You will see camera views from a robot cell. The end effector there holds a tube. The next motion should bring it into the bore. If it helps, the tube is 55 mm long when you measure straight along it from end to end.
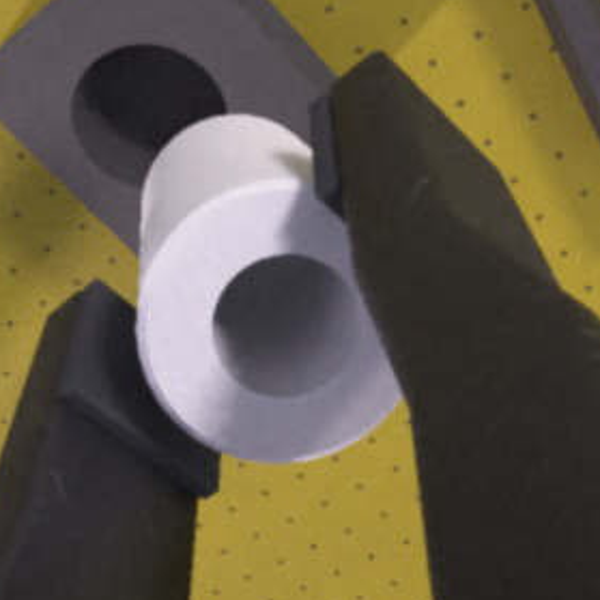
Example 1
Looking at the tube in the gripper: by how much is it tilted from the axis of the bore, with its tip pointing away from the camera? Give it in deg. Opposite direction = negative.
+20

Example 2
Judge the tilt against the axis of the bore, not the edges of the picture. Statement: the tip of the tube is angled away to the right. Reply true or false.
false

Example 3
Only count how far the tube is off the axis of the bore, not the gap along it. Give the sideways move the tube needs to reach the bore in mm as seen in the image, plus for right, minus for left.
-17.2 mm

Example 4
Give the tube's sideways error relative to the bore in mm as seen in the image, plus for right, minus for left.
+17.2 mm

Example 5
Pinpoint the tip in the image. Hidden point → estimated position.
(235, 207)

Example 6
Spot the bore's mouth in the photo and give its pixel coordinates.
(149, 119)

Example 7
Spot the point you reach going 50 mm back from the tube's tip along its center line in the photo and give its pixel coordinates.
(278, 309)

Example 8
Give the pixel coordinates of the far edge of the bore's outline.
(129, 185)

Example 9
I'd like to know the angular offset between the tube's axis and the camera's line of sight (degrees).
12°

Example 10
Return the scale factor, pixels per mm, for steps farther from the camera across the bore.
5.2

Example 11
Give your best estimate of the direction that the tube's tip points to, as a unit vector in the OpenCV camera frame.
[-0.10, -0.12, 0.99]

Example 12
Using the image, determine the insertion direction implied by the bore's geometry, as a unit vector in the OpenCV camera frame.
[0.09, -0.41, 0.91]

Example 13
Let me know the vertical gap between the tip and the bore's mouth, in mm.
29.4 mm

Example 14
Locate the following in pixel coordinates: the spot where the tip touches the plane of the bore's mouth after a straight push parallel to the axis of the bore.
(253, 124)

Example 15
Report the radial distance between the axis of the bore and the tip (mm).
18.0 mm
